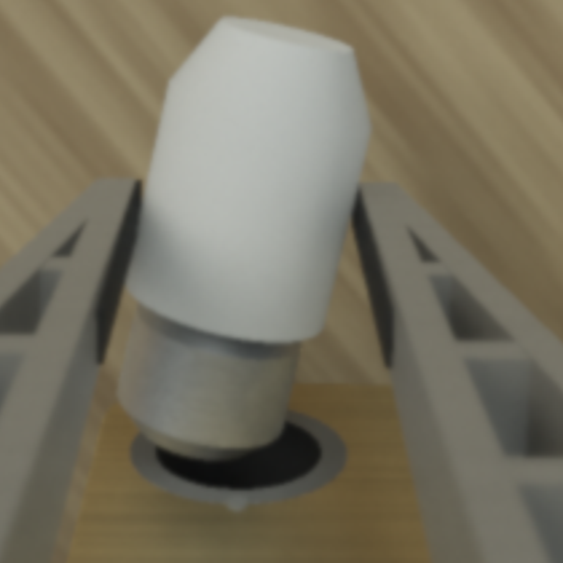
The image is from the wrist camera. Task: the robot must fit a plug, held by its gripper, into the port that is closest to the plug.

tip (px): (194, 431)
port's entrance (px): (238, 450)
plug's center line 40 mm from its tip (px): (283, 47)
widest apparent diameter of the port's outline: 167 px
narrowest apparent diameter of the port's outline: 76 px
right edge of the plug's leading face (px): (251, 443)
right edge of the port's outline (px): (321, 450)
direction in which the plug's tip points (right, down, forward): [-0.22, 0.97, 0.12]
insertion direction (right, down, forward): [-0.01, 0.99, 0.16]
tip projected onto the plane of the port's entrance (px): (194, 463)
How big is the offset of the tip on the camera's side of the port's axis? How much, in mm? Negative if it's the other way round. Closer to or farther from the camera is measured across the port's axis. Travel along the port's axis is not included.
3
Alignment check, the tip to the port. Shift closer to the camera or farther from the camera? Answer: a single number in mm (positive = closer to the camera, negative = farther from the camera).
-3
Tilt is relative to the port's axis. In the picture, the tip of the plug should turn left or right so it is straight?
right
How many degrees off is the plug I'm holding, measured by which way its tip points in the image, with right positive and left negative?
-12°
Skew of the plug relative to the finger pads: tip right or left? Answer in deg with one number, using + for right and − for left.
-12
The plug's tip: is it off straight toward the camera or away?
Toward, by 2°.
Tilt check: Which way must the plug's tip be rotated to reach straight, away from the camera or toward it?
The tip must be rotated 2° away from the camera.
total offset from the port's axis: 5 mm
